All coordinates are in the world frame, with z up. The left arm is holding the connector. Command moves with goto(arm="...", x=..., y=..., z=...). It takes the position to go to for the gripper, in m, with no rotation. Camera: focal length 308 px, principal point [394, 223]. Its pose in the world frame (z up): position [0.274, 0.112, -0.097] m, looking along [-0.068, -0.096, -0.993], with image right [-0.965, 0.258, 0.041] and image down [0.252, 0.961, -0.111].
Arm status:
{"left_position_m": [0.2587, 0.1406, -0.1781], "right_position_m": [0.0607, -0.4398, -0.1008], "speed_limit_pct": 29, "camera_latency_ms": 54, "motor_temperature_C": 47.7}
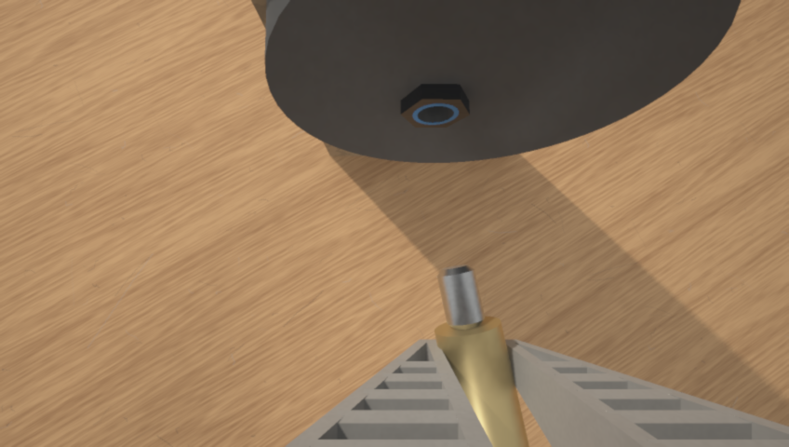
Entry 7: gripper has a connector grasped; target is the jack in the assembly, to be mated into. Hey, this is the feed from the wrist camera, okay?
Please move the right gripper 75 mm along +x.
goto(arm="right", x=0.1357, y=-0.4398, z=-0.1008)
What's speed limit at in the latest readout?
29%
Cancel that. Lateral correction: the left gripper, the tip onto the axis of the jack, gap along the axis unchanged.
goto(arm="left", x=0.2613, y=0.1399, z=-0.1819)
